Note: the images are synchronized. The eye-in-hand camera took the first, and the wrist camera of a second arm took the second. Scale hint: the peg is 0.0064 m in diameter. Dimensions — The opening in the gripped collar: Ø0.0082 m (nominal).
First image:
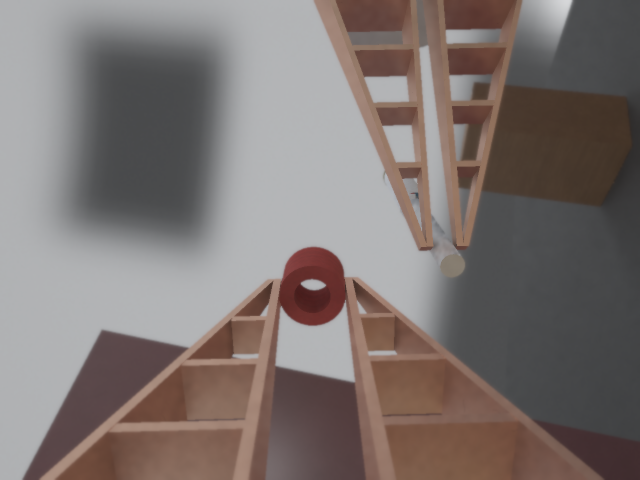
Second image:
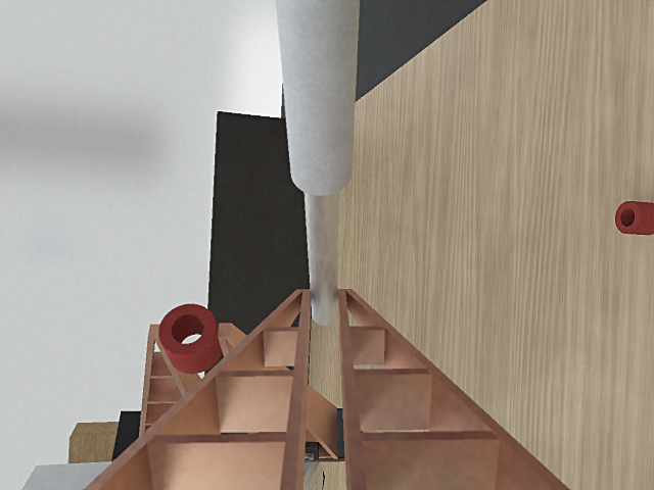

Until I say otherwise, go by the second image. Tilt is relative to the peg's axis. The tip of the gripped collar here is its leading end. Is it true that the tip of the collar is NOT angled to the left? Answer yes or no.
yes

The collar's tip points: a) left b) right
b

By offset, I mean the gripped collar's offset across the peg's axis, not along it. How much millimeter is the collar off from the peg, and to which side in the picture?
34.1 mm to the left
